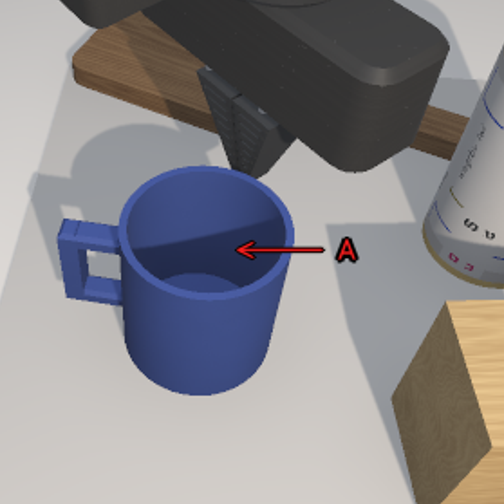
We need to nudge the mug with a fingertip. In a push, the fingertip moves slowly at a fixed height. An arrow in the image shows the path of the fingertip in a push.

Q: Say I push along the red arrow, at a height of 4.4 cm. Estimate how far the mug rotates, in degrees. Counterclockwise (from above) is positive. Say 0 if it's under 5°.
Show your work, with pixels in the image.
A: The push goes from [322, 250] to [238, 250].
In the image, it goes mostly left.
The center of mass is at [187, 289]. Projected to the push's height, it's at [188, 275].
The push's line passes above the center of mass.
Pushing left, above the center of mass, turns it counterclockwise.
Answer: 20
